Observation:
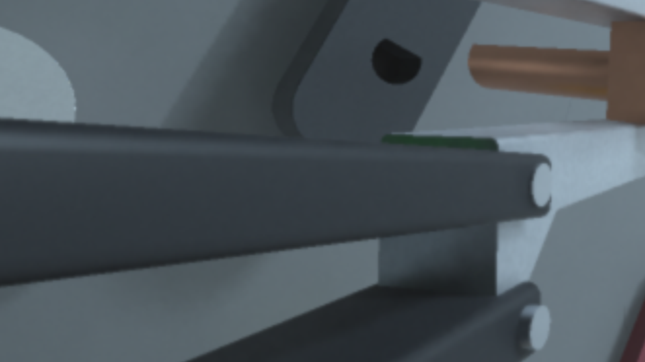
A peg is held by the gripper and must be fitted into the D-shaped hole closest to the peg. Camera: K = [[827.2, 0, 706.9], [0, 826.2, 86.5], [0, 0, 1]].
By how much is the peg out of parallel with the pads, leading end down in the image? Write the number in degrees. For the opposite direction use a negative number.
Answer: -3.1
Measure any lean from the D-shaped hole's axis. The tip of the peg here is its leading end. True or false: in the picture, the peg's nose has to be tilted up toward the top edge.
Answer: False
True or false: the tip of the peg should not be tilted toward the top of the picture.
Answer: True
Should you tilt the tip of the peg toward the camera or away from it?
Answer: away
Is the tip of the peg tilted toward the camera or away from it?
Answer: toward
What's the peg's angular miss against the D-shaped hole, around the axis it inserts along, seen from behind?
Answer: 27.2 degrees counterclockwise
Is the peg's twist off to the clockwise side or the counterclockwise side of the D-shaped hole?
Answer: counterclockwise
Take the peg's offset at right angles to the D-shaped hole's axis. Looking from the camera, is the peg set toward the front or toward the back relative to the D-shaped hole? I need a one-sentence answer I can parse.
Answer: It is set toward the back.
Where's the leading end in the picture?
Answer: x=492, y=61
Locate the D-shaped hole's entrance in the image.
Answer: x=397, y=60
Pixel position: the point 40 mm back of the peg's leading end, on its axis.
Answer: x=628, y=70
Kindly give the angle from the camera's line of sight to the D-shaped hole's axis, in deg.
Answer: 16.8°
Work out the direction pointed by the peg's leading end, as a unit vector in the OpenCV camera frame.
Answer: [-0.76, -0.06, 0.65]
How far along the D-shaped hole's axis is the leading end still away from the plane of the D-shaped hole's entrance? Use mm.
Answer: 39.3 mm
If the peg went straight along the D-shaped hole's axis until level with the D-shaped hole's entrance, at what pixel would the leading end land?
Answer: x=427, y=64
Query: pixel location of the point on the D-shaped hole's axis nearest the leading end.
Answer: x=457, y=56
